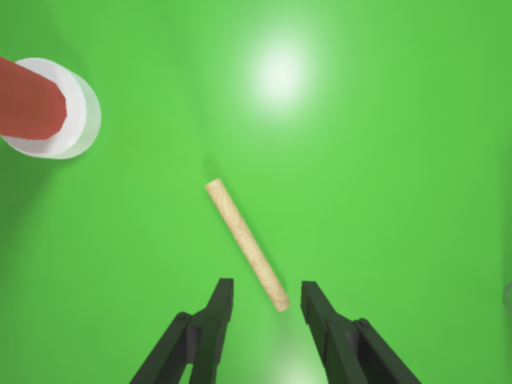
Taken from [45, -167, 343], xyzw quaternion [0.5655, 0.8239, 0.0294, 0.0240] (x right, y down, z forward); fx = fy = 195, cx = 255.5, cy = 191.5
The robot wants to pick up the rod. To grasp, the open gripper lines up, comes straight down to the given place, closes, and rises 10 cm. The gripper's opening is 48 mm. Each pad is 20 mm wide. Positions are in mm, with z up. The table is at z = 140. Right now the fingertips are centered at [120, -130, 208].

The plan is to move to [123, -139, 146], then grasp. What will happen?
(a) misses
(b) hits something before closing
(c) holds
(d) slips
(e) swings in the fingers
c
